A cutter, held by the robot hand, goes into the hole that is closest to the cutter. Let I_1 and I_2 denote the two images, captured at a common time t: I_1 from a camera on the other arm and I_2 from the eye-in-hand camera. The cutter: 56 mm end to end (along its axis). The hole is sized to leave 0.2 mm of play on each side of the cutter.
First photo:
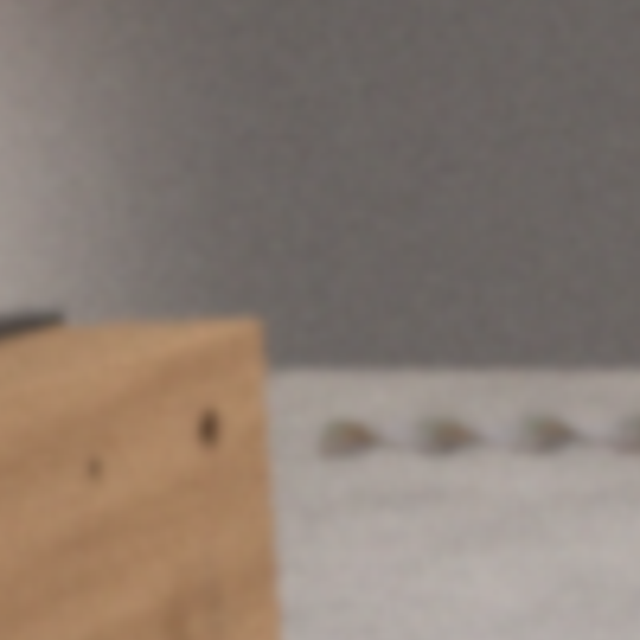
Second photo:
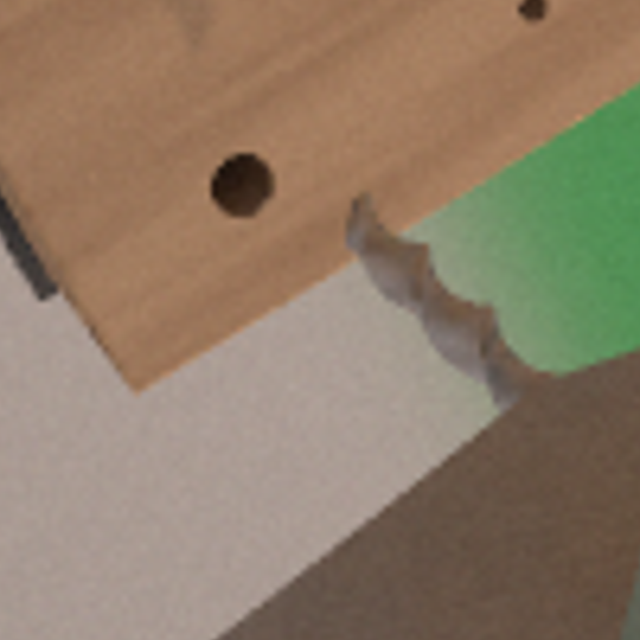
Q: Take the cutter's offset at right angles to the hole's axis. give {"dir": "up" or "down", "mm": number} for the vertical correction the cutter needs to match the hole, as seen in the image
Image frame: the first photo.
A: {"dir": "up", "mm": 0.6}

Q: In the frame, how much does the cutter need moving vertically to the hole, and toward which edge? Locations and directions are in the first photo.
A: 0.6 mm, toward the top edge

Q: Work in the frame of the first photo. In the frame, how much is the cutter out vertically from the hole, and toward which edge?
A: 0.6 mm, toward the bottom edge

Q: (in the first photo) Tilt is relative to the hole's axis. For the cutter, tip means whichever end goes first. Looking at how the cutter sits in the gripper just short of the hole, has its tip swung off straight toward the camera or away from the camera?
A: Its tip has swung 2° toward the camera.

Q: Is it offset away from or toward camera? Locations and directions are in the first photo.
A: Toward

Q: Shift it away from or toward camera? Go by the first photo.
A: Away
